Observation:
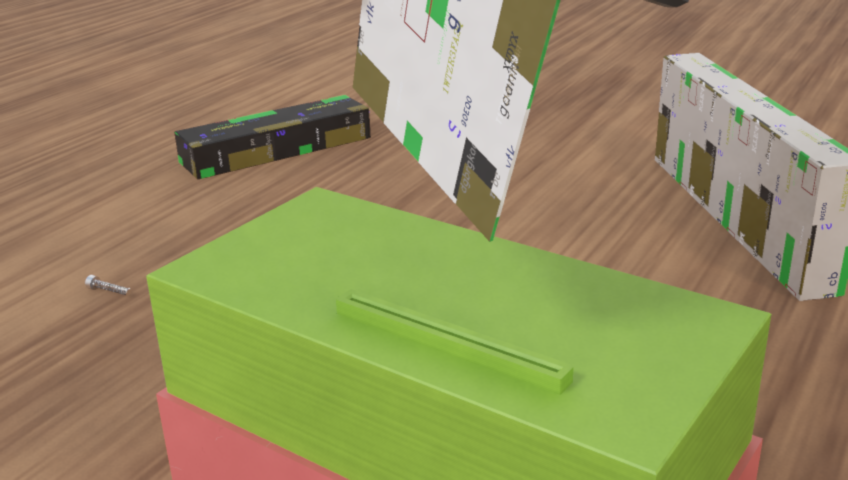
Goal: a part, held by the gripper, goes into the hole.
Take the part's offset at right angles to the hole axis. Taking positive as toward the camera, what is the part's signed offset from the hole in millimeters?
-13 mm
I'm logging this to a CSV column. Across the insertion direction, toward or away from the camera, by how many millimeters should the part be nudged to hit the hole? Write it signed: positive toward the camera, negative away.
13
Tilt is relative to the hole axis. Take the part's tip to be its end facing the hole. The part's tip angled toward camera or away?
away
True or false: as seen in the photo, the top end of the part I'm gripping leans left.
False
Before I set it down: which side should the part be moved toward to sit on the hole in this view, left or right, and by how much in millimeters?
Right, 5 millimeters
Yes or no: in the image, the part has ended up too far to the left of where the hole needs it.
Yes
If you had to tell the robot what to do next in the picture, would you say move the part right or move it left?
I'd say move it right.
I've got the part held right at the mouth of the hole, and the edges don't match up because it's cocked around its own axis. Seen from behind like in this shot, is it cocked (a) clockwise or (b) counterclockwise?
a
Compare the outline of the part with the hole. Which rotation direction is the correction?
Counterclockwise
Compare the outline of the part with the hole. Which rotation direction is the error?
Clockwise
